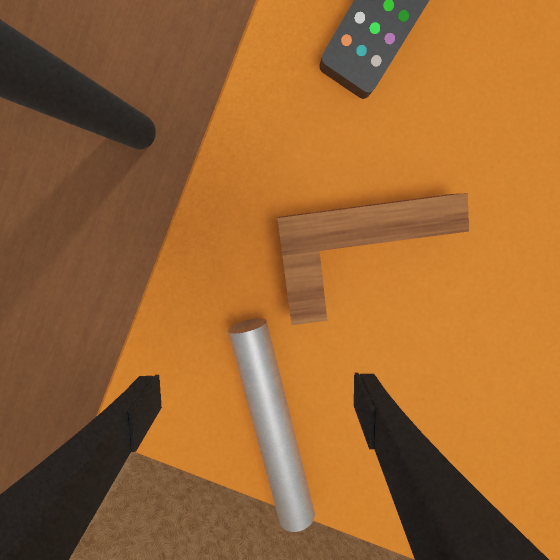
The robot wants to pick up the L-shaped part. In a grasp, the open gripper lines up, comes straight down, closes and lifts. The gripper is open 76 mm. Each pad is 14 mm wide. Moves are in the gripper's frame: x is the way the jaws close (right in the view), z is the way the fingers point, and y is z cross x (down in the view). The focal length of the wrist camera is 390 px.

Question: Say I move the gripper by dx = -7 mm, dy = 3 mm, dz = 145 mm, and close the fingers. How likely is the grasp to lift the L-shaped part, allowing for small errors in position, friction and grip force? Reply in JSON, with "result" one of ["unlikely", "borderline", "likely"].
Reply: {"result": "unlikely"}
